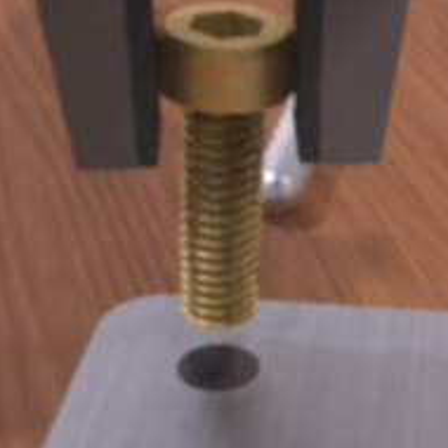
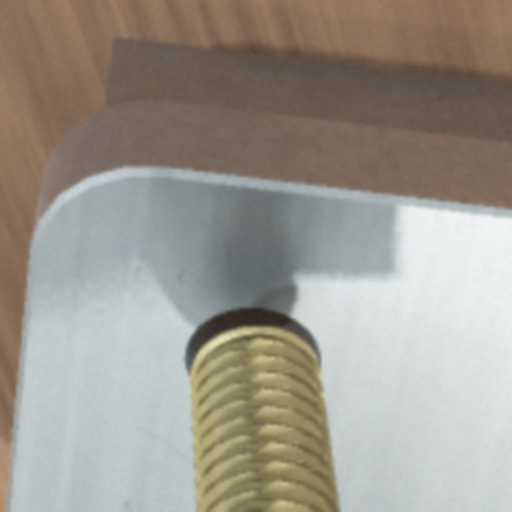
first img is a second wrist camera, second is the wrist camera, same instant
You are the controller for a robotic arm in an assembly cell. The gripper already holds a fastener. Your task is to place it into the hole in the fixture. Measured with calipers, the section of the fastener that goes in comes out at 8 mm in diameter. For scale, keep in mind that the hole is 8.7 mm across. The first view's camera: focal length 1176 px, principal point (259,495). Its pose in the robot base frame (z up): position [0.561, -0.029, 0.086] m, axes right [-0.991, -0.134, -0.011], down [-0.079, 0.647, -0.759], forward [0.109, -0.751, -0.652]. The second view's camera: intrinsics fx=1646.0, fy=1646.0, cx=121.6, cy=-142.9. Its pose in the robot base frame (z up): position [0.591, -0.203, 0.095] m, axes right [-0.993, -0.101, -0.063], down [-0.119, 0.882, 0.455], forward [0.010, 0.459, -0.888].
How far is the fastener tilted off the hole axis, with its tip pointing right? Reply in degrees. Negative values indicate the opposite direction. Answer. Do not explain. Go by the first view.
-3
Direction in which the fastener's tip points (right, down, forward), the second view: [0.00, -0.47, 0.88]
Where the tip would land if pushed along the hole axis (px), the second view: (254,318)
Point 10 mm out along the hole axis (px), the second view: (253,485)
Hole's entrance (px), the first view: (218,366)
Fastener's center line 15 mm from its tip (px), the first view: (222,176)
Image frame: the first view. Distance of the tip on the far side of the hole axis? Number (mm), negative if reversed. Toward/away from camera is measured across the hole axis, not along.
3
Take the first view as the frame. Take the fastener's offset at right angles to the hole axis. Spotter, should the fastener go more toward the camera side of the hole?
Yes
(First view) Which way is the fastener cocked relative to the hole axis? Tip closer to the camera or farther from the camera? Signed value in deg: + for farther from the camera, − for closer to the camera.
1
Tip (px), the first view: (218,311)
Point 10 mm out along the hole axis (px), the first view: (214,282)
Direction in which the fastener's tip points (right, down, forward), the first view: [-0.05, 0.75, 0.66]
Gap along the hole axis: 5 mm
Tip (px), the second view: (255,371)
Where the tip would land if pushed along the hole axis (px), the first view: (219,348)
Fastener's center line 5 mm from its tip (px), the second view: (260,436)
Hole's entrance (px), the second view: (252,359)
